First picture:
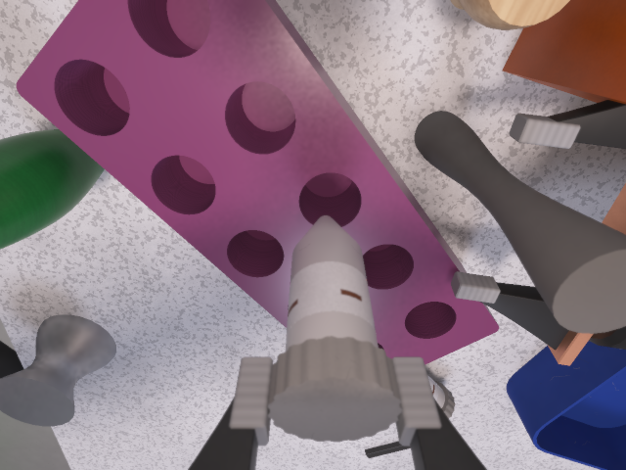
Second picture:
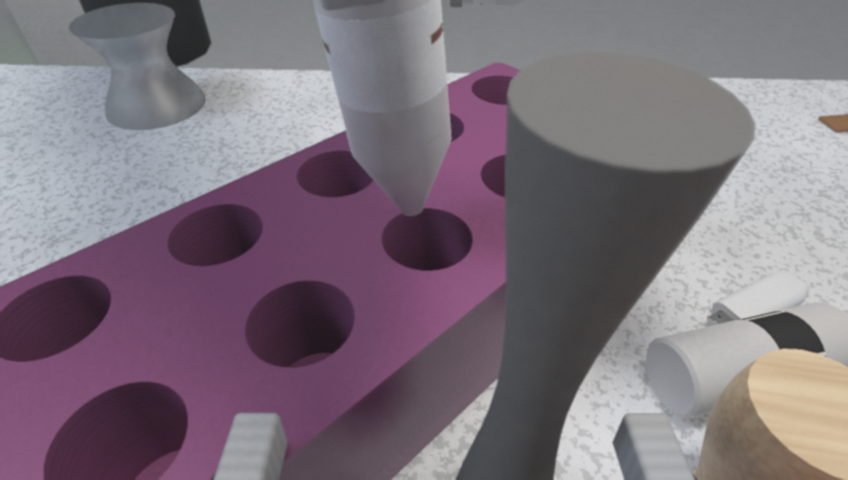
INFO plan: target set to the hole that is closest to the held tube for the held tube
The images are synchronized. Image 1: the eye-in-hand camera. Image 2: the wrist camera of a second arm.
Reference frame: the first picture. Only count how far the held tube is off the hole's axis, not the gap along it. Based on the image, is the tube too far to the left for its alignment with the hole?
Yes
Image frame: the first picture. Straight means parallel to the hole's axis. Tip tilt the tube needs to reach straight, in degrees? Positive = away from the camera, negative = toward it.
+7°
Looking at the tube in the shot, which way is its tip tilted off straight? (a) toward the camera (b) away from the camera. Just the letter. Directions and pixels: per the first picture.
a
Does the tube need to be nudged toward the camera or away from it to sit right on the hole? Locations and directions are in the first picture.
Toward it
